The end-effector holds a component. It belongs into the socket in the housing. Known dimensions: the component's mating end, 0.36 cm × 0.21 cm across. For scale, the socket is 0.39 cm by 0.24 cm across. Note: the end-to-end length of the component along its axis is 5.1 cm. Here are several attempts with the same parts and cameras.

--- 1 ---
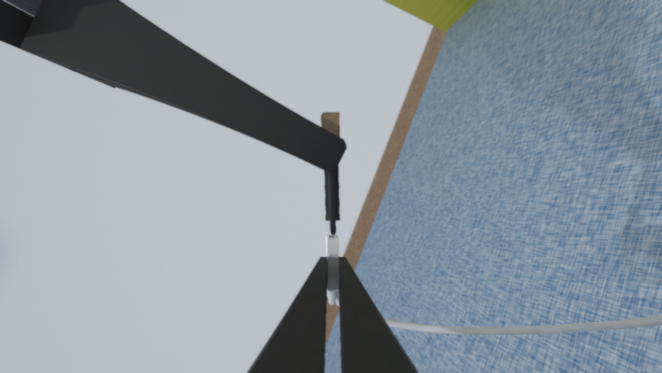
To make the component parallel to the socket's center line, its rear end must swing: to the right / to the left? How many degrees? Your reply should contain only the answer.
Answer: Right, 1 degree

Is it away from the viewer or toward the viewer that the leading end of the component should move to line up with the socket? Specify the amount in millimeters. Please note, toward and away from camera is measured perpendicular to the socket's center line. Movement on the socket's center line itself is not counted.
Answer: Away, 3.3 mm

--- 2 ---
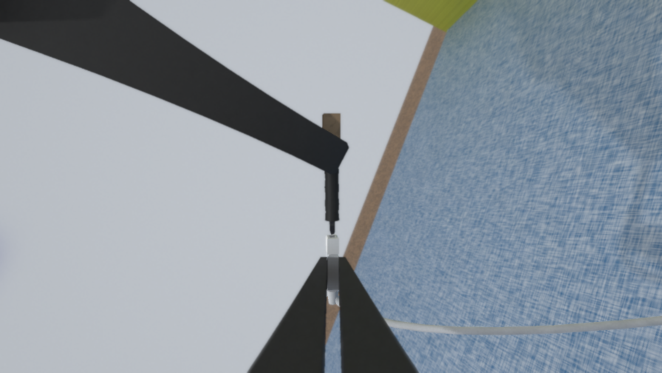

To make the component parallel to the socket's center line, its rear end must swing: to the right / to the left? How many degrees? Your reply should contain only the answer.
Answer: 0 degrees

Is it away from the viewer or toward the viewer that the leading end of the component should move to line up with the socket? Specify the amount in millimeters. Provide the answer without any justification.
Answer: 0.0 mm

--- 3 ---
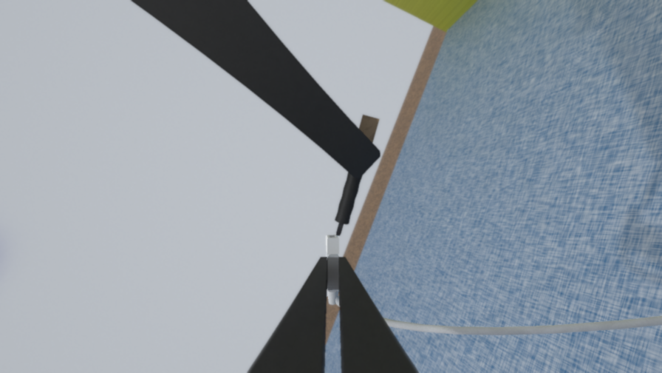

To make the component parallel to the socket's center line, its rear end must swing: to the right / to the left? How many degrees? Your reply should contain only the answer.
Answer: Left, 16 degrees

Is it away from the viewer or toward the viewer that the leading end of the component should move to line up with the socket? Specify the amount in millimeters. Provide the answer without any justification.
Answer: Away, 3.2 mm

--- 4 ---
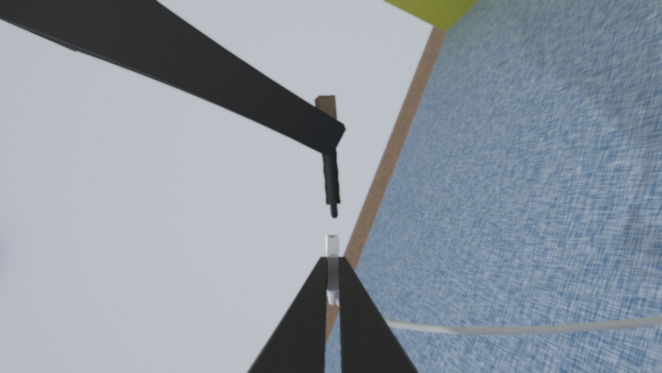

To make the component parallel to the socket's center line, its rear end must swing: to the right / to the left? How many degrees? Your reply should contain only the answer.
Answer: Right, 4 degrees

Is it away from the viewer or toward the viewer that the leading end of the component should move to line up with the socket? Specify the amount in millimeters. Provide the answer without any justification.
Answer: Away, 1.8 mm

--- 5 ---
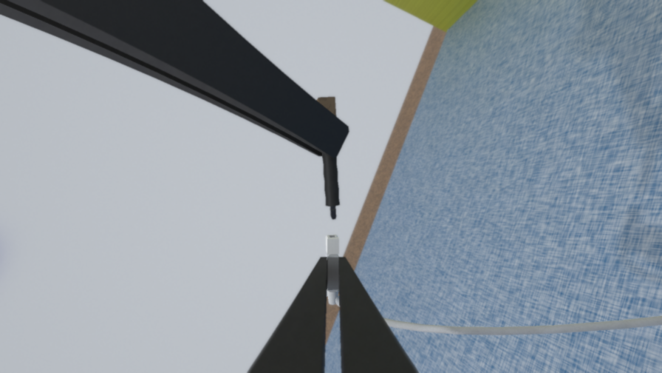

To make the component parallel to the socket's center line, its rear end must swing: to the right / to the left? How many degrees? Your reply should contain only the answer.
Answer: Right, 3 degrees

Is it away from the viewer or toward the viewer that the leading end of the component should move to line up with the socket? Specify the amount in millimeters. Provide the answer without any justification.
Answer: Away, 1.0 mm

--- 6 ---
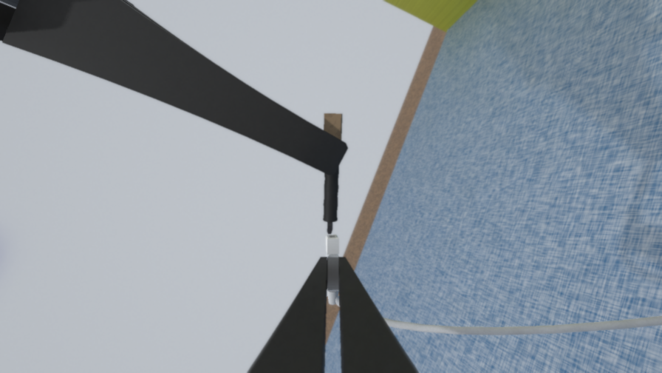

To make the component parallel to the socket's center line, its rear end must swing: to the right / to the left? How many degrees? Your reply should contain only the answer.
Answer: Left, 2 degrees

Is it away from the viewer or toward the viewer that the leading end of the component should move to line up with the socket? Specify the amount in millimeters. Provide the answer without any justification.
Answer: 0.0 mm

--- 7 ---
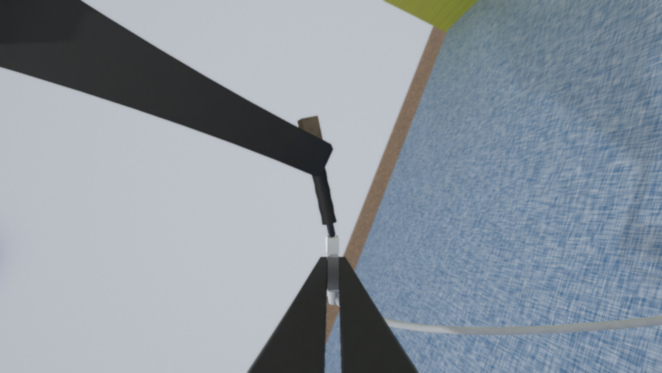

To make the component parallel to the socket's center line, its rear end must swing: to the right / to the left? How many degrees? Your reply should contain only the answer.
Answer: Right, 11 degrees

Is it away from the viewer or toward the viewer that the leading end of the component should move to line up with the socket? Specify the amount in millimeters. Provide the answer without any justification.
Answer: Away, 1.8 mm

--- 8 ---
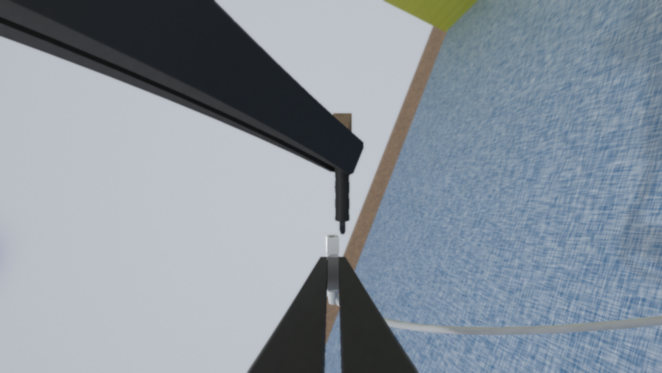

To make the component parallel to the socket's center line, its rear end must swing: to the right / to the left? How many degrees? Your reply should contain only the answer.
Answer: 0 degrees

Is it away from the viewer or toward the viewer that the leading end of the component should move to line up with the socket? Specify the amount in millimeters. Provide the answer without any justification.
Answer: Toward, 0.2 mm
